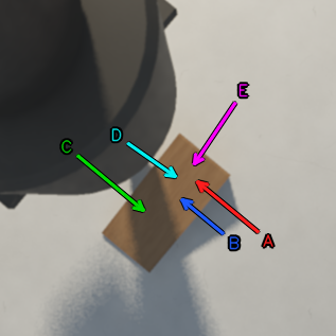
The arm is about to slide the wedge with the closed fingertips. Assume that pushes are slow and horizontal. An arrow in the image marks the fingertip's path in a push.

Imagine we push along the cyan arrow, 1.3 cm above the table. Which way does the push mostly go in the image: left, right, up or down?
right

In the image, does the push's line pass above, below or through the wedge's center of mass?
Above it

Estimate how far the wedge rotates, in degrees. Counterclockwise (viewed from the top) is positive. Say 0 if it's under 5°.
-12
